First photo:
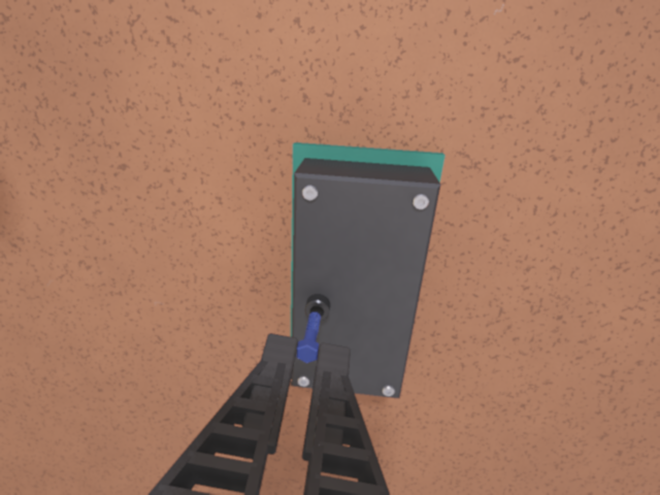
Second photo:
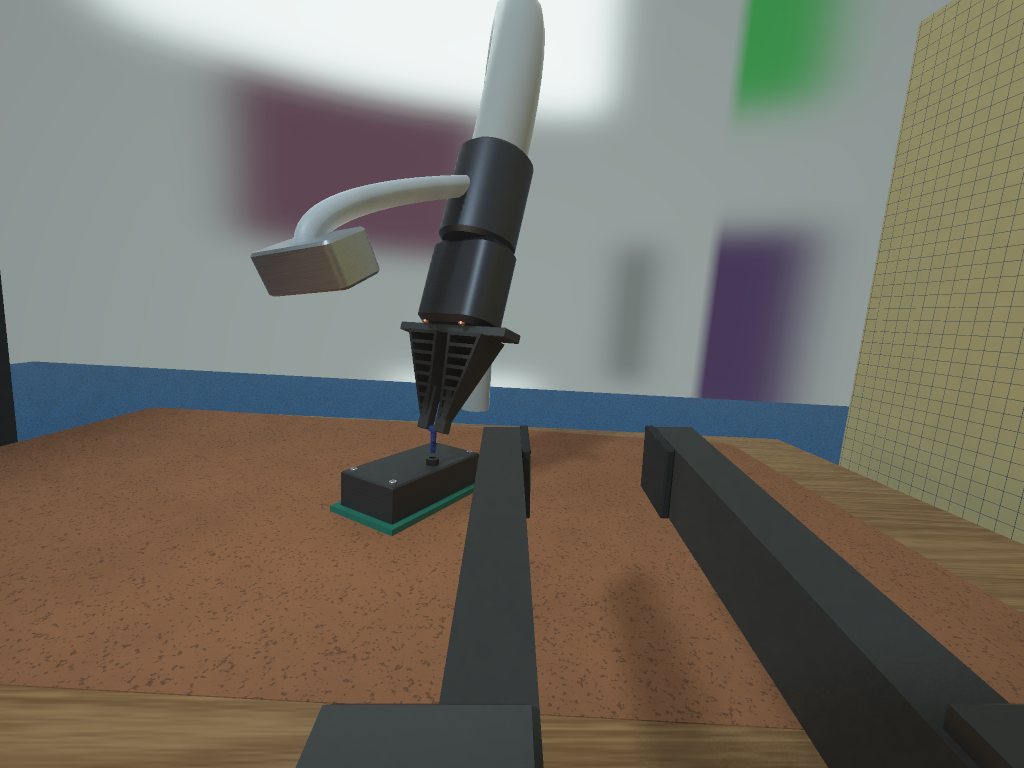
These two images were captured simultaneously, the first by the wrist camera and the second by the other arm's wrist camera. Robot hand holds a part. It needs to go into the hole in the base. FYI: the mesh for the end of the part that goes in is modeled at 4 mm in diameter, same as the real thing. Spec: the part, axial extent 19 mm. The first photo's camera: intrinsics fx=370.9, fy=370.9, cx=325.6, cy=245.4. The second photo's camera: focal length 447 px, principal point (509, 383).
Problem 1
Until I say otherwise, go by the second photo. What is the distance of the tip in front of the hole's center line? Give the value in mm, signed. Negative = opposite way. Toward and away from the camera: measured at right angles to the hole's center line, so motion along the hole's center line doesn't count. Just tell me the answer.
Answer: 0

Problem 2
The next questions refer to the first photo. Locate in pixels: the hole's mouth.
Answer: (316, 311)

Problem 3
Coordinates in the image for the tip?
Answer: (314, 316)

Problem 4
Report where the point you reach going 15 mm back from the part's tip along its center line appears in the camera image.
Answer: (308, 345)

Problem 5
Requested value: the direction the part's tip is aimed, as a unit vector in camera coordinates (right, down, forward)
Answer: [0.10, -0.43, 0.90]

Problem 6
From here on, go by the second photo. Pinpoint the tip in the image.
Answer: (432, 452)

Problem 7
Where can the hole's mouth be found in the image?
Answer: (432, 457)

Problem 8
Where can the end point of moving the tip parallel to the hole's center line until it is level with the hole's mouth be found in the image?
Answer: (432, 457)

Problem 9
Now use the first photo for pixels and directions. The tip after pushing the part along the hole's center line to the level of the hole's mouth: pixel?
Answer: (316, 310)

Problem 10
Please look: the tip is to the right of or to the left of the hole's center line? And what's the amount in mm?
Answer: 0 mm
